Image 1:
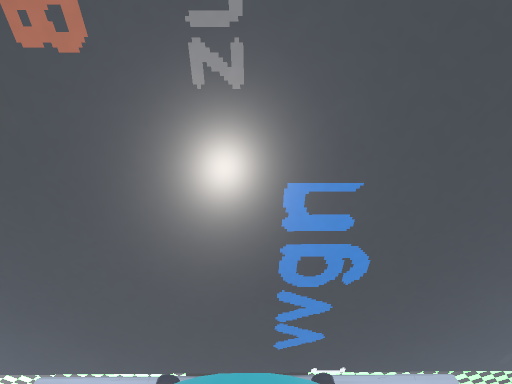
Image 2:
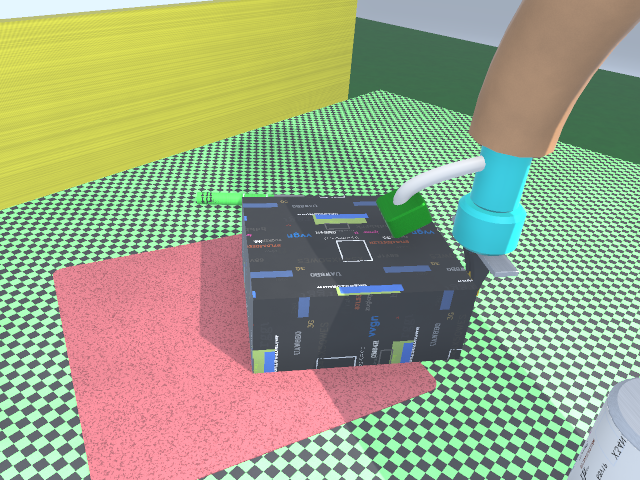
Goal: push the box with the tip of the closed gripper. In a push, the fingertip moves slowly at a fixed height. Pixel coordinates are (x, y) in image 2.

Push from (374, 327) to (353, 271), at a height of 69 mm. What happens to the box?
It slides along with almost no turn.

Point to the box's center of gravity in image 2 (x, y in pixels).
(343, 272)
